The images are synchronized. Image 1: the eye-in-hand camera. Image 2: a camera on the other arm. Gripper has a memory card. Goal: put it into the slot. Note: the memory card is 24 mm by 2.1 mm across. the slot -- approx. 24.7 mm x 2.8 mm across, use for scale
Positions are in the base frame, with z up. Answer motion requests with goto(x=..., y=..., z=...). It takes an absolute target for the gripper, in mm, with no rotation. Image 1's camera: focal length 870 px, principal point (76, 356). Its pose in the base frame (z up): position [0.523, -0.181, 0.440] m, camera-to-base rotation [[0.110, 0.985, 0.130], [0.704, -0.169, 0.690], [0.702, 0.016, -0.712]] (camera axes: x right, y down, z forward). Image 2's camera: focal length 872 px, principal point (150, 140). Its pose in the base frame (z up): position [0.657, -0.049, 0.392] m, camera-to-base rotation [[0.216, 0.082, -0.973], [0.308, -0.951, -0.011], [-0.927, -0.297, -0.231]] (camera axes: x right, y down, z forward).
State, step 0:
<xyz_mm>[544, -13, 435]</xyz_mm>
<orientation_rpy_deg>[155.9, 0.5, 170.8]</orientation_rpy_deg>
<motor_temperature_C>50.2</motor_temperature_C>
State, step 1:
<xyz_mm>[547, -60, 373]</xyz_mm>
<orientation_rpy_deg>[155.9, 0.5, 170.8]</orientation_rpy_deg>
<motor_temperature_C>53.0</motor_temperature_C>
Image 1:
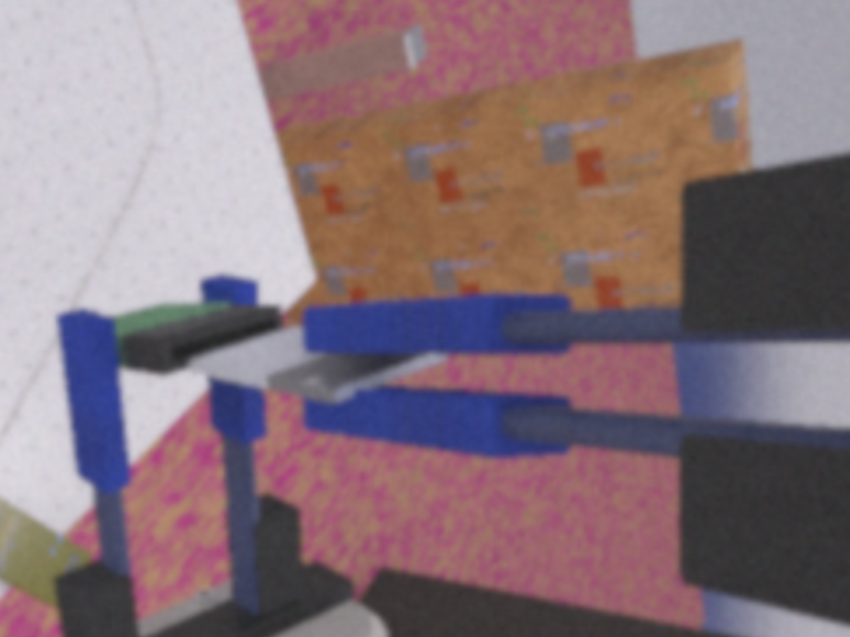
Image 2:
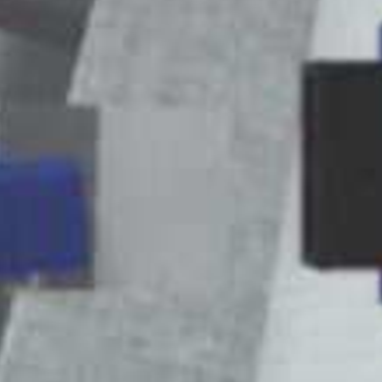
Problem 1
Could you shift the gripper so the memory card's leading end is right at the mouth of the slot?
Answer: goto(x=547, y=-52, z=363)
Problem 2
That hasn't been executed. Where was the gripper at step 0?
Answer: [544, -13, 435]
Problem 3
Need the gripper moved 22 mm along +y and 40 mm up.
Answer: goto(x=547, y=-38, z=413)
